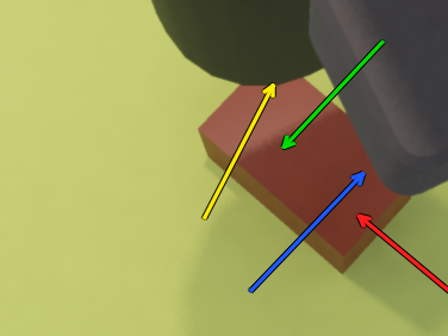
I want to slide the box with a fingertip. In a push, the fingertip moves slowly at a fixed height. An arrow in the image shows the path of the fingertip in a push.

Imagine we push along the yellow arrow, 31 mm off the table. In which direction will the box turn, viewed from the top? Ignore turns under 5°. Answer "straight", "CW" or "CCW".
CW
